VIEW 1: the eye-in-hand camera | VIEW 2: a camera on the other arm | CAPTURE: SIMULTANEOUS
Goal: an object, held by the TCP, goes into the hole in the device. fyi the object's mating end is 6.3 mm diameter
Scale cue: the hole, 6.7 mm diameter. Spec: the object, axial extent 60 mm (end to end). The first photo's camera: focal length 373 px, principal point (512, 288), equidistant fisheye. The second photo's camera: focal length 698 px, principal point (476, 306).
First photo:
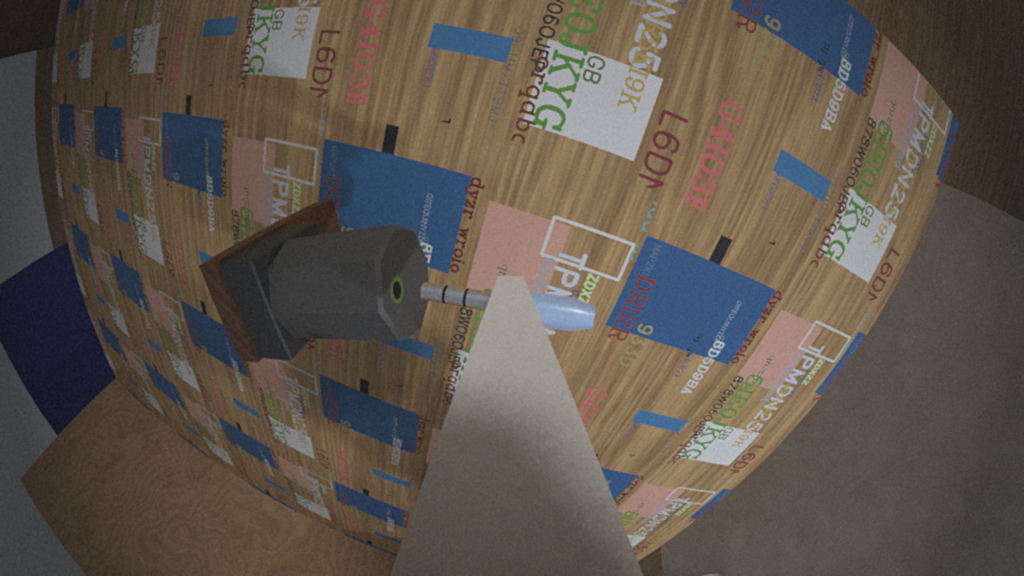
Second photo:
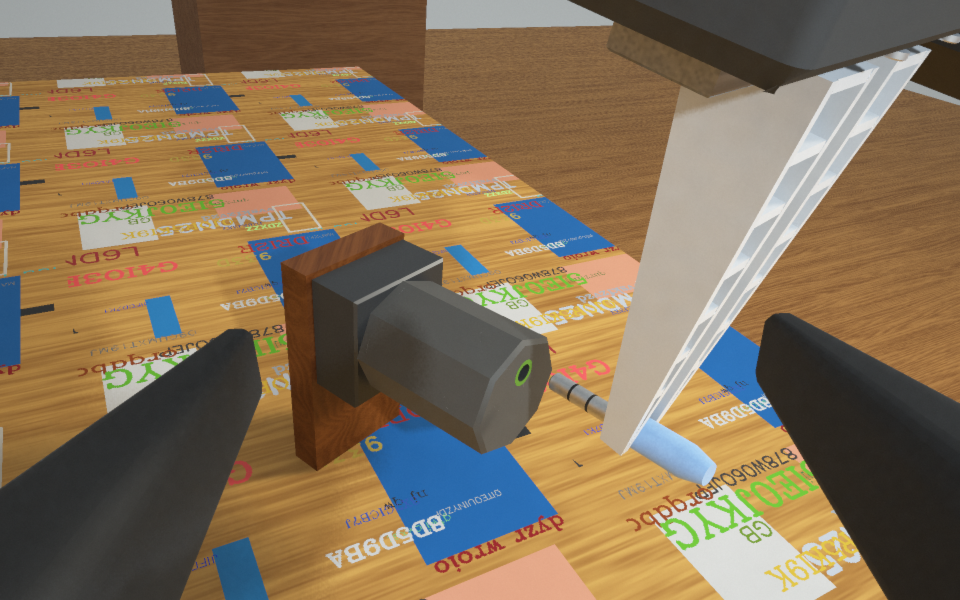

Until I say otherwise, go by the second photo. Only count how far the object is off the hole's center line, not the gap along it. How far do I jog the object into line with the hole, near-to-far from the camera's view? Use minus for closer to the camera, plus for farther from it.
+1.1 mm

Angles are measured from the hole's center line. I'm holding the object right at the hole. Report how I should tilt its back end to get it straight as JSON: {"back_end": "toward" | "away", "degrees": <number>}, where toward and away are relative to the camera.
{"back_end": "away", "degrees": 10}

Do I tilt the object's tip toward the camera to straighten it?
Yes.

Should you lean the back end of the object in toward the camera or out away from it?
away

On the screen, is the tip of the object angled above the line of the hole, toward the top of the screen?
Yes

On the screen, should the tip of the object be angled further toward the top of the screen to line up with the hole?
No

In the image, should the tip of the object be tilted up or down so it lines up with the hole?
down

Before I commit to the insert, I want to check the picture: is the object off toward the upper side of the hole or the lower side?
It's off toward the upper side in the picture.

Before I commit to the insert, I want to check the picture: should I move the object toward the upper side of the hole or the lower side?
Move it toward the lower side in the picture.
